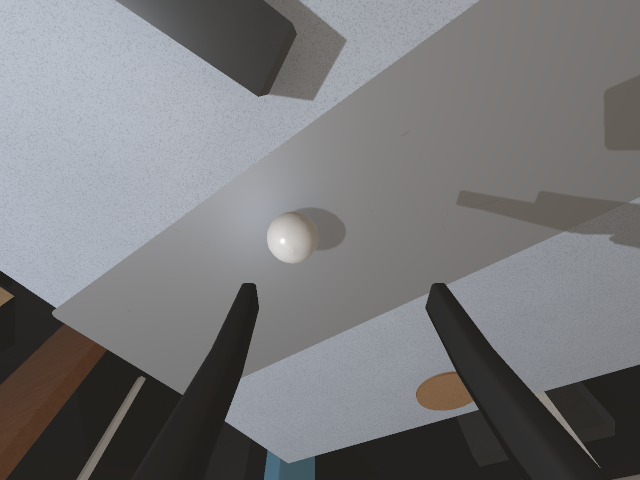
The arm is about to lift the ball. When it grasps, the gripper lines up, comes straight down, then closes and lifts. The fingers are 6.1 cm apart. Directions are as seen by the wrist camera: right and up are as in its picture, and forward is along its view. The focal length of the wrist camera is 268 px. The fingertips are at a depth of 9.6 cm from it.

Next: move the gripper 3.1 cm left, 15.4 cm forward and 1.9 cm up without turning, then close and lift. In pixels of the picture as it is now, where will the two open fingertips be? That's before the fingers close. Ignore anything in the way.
[263, 240] and [328, 241]

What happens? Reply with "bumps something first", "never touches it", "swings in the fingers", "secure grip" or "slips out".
secure grip
